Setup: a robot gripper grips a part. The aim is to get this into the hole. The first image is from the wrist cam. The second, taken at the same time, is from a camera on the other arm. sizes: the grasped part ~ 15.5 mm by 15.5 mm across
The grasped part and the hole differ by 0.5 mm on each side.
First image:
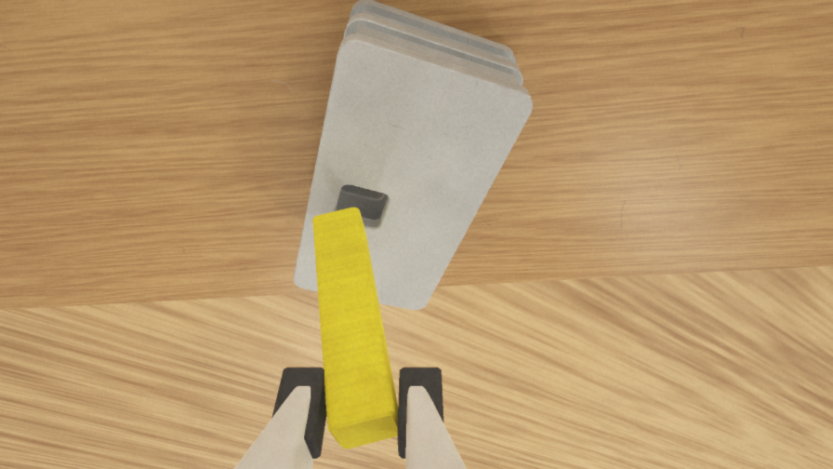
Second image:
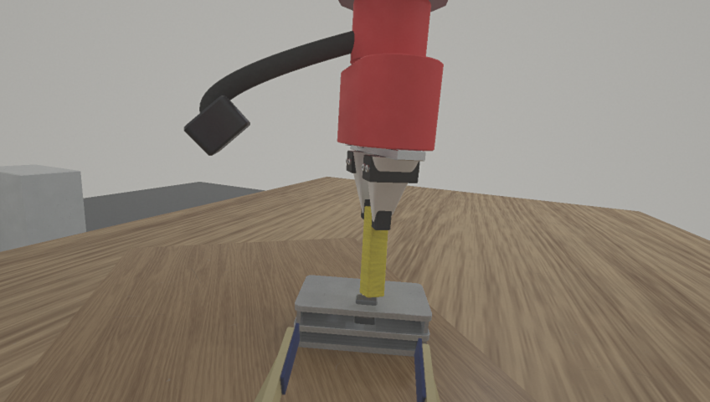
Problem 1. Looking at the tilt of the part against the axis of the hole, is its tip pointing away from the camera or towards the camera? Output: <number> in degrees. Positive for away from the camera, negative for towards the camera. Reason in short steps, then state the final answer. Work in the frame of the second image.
Tip at (371, 294)
30 mm back along its center line: (373, 256)
If it were straight, that would be at (374, 258)
The difference has a component of 2.9 px away from the camera
At about 0.46 px/mm, that's 2.9 / 0.46 = 6.3 mm
Its back end leans asin(6.3 / 30) = 12° that way, so its tip points towards the camera
Answer: -12
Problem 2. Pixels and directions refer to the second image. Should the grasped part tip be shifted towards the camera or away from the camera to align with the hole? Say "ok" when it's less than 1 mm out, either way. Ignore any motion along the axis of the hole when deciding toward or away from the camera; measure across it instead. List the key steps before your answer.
The second image: tip at (371, 294), hole at (366, 299)
The first image: tip at (340, 225), hole at (361, 207)
Let g be the gap along the axis, d the offset away from the second image's camera, and s the offset to the right in the second image
s ≈ 3.9 mm
In the second image it looks 3.9 mm out along the axis: 0.89 g + 0.46 d = 3.9
In the first image it looks -6.1 mm across the axis (right is positive): 0.99 d - 0.16 s = -6.1
Solving: g = 7.2 mm, d = -5.5 mm
Answer: away
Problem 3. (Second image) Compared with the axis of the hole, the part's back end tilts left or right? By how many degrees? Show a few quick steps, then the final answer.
Tip at (371, 294)
30 mm back along its center line: (373, 256)
If it were straight, that would be at (374, 258)
The difference has a component of 0.8 px left
At about 1.3 px/mm, that's 0.8 / 1.3 = 0.6 mm
Its back end leans asin(0.6 / 30) = 1° that way, so its tip points right
Answer: 1° left
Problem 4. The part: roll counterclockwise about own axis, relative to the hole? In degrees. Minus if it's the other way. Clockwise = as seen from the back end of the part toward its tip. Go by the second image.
25
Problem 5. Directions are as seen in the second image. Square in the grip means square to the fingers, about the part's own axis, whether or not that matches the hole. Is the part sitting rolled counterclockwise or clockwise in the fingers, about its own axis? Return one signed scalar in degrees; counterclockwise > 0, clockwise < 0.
7
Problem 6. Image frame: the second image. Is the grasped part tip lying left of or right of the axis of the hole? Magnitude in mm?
3.9 mm right
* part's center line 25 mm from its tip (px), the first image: (347, 284)
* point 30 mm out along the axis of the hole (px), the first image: (352, 273)
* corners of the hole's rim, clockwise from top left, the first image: (342, 183), (390, 195), (378, 230), (333, 219)
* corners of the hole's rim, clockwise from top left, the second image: (356, 294), (376, 295), (376, 305), (355, 303)
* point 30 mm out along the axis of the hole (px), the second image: (369, 264)
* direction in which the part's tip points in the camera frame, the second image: [-0.06, 1.00, -0.02]
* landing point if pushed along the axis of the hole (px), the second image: (370, 303)
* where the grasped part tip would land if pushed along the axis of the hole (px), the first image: (342, 211)
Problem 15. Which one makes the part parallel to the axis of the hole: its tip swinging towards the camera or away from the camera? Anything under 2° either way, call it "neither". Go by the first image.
neither
